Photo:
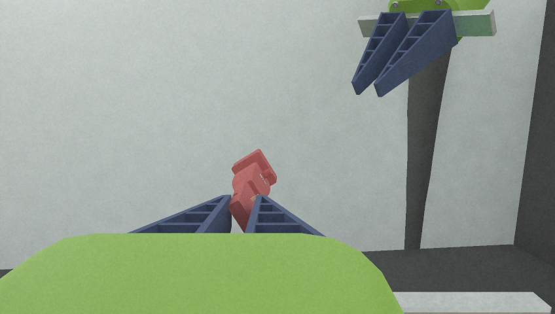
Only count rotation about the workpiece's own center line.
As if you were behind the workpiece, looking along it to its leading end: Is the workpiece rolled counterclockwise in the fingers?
Yes

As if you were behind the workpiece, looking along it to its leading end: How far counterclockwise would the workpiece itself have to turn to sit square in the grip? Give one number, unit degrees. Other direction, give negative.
-31.6

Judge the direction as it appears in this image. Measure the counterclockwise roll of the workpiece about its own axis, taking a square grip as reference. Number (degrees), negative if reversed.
31.6

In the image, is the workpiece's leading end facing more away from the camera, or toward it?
Away
